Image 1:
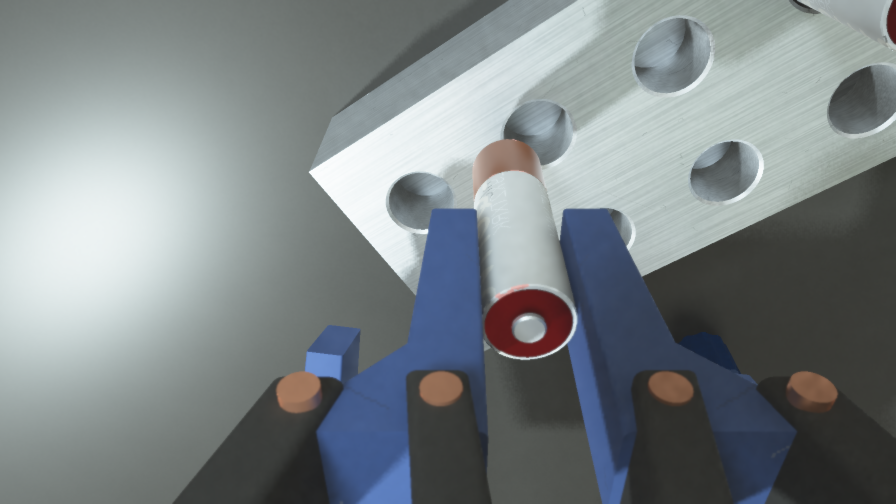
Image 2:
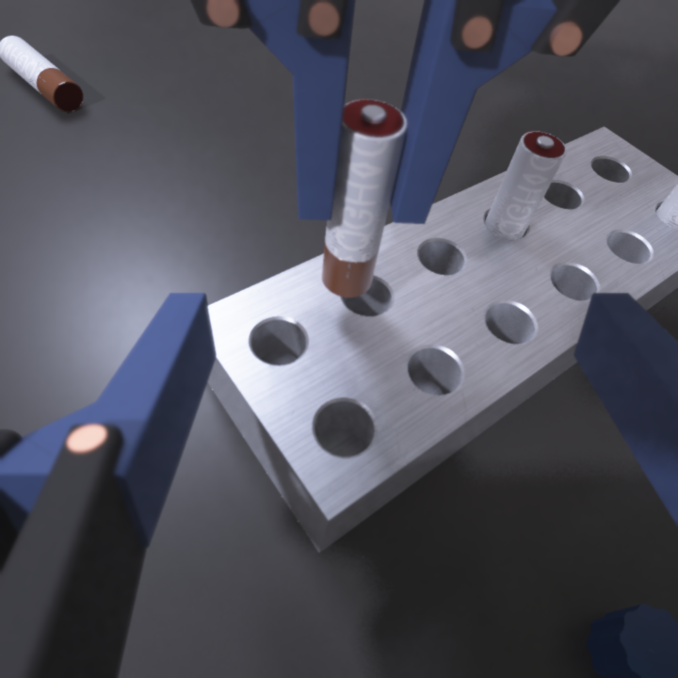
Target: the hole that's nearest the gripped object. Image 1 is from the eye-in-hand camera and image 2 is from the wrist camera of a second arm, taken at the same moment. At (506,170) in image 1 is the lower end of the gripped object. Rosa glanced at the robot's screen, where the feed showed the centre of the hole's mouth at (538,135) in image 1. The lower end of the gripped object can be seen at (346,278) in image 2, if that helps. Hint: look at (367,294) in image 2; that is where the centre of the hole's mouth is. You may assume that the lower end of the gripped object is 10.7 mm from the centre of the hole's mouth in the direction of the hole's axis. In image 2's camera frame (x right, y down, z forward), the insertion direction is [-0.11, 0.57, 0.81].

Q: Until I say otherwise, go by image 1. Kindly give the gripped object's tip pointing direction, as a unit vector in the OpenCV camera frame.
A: [0.00, -0.57, 0.82]
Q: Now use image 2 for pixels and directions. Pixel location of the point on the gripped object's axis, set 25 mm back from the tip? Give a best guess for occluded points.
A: (357,211)
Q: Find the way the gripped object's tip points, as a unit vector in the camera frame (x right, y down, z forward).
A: [-0.11, 0.57, 0.81]
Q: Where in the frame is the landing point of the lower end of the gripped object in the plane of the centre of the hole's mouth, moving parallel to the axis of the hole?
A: (342,302)
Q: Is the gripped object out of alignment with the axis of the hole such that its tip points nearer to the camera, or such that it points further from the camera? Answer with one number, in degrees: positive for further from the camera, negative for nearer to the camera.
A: 0
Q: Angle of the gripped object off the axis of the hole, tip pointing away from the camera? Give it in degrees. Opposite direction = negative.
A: 0
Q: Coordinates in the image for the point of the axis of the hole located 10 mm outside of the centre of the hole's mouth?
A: (372,272)
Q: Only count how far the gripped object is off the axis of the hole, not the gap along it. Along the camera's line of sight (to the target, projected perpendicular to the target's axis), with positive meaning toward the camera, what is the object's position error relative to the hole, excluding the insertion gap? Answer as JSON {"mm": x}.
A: {"mm": 4.7}
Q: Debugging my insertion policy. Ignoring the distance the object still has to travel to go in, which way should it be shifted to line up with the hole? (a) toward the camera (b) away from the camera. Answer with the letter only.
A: b
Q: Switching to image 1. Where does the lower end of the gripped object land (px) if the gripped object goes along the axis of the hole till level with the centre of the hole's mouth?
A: (503,148)
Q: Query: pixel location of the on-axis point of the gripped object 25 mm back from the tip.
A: (515,233)
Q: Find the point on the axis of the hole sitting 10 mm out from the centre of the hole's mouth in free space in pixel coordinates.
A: (543,155)
